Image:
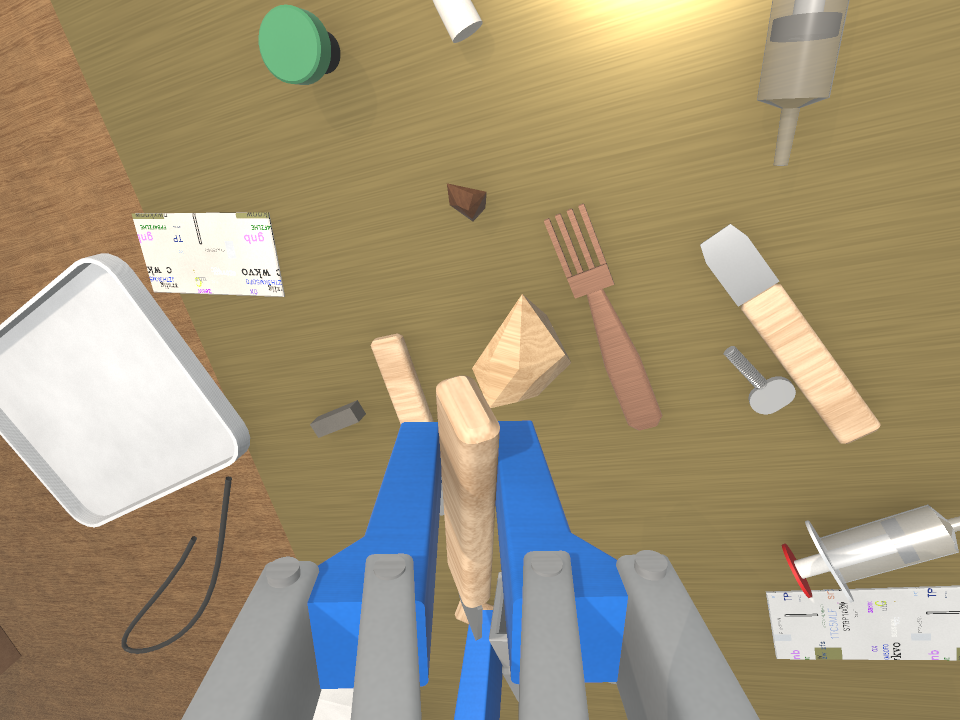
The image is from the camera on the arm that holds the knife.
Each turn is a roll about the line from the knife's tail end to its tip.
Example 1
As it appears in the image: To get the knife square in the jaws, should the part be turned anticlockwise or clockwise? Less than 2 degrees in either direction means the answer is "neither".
clockwise
